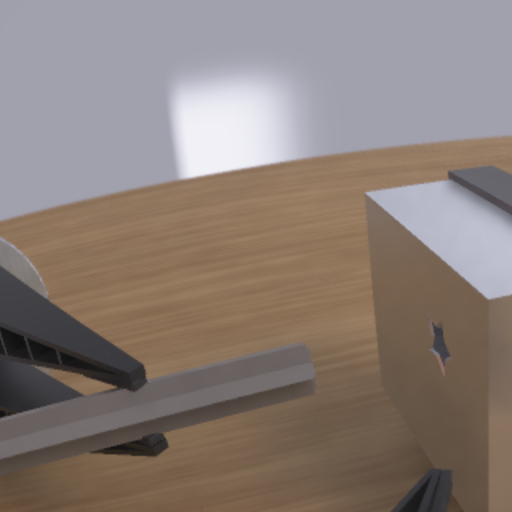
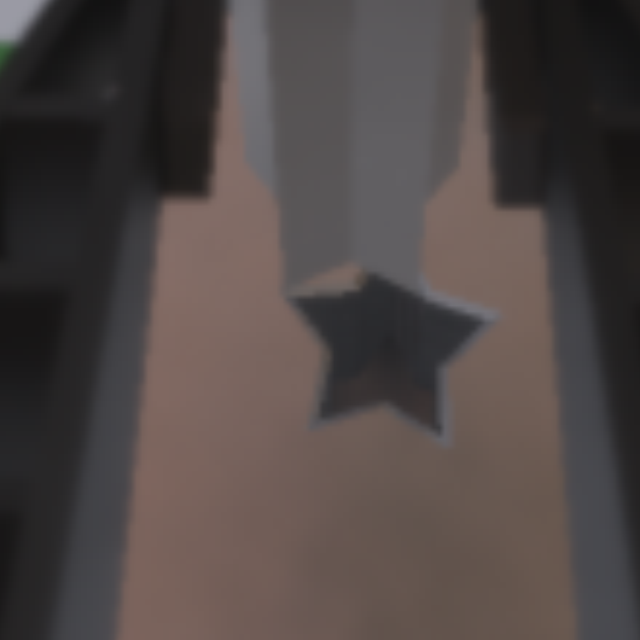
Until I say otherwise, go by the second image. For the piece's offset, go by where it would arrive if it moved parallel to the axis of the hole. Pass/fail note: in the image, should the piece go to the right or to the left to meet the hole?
To the right
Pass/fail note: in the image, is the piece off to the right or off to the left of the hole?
Off to the left
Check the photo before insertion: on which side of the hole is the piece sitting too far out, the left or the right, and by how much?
The left, 2.6 mm
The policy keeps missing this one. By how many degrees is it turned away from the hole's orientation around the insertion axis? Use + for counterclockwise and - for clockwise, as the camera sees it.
5°
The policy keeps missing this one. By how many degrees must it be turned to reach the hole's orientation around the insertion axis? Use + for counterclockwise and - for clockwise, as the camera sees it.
-5°
